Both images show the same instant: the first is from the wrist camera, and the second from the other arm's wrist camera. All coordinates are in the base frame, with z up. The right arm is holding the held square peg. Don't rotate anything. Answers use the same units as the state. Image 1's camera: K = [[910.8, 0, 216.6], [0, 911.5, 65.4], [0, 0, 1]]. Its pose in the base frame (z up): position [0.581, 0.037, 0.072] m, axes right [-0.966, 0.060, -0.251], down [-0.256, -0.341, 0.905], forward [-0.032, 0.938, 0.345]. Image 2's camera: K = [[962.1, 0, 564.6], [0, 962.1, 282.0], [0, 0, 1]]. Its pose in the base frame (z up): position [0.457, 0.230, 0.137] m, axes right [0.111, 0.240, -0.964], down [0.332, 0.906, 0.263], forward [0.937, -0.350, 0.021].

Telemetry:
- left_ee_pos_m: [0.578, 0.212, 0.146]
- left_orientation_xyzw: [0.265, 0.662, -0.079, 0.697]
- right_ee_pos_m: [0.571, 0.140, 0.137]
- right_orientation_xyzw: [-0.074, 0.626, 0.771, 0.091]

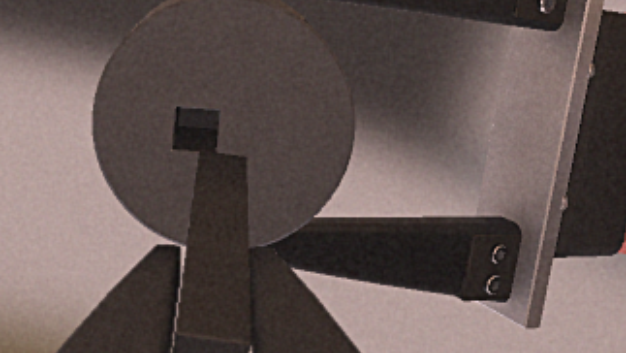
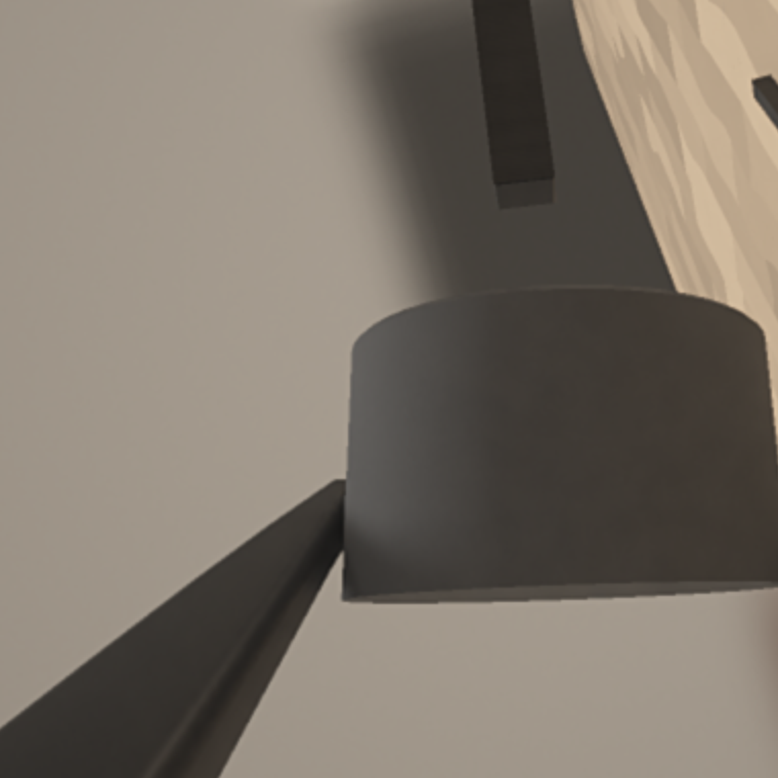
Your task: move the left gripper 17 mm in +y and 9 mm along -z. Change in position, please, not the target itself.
[0.000, 0.017, -0.009]
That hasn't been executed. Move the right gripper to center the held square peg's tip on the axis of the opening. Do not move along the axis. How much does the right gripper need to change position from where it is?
[0.005, 0.000, -0.002]
